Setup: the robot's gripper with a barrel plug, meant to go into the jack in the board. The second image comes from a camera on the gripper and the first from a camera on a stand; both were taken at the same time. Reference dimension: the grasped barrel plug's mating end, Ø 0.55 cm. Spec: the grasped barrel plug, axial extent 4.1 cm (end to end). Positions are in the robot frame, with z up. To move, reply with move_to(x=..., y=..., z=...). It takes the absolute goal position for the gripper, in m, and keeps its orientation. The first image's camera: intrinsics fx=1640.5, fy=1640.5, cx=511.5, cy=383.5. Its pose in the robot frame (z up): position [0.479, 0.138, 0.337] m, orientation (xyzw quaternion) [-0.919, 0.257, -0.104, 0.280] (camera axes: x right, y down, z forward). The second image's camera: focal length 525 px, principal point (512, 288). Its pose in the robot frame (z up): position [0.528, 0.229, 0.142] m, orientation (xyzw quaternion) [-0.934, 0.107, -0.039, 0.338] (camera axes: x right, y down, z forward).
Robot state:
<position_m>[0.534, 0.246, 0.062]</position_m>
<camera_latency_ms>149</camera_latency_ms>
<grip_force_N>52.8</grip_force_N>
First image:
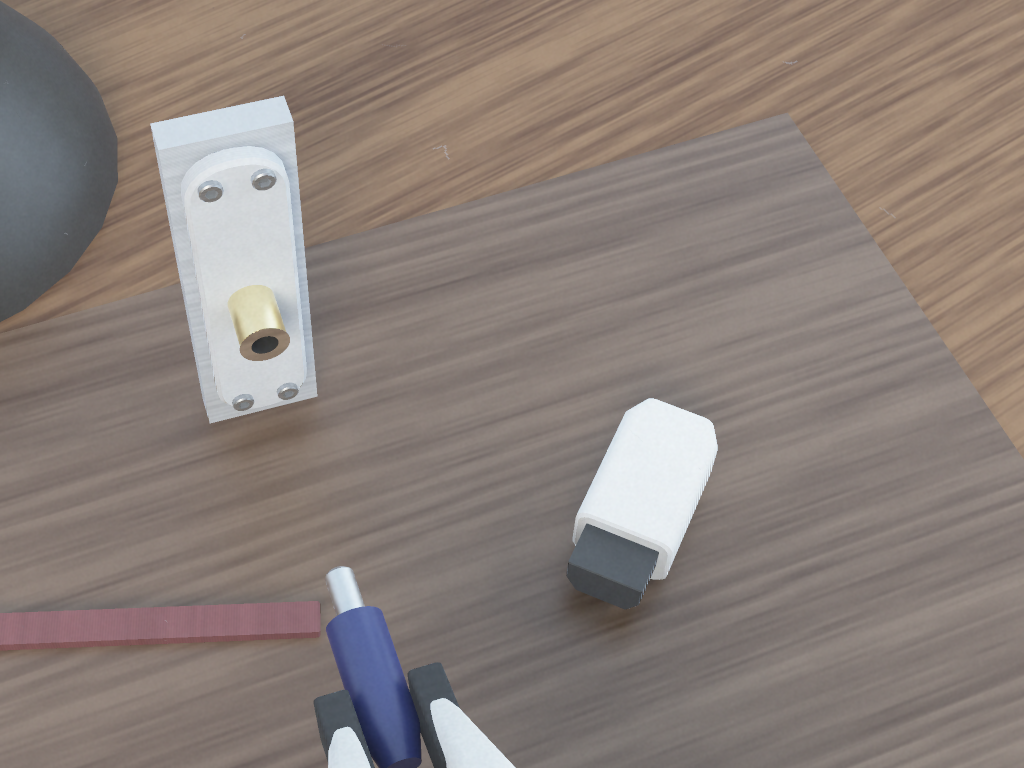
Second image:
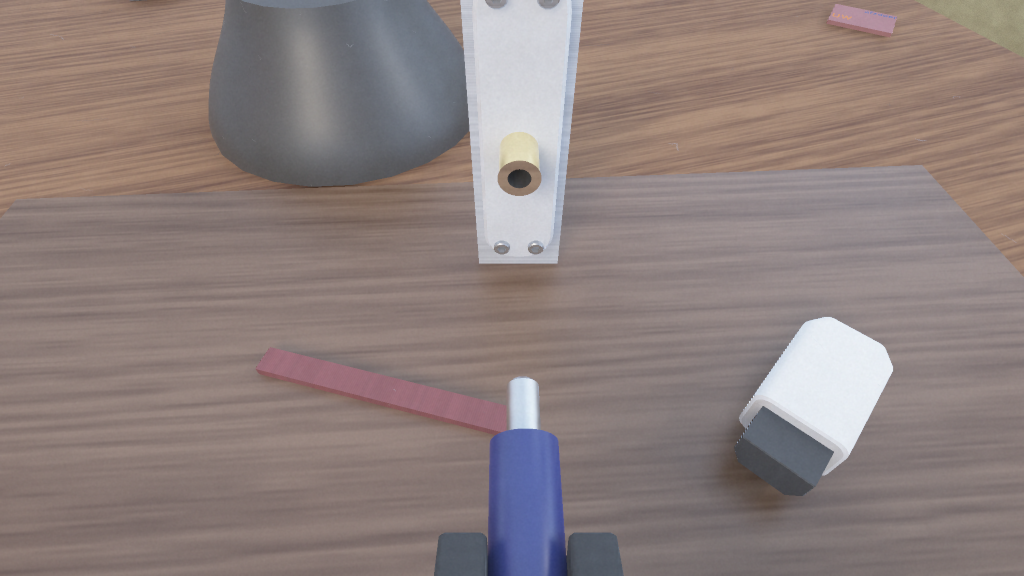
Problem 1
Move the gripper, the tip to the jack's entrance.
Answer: move_to(x=0.546, y=0.300, z=0.062)
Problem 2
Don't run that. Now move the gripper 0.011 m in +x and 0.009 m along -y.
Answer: move_to(x=0.545, y=0.237, z=0.062)
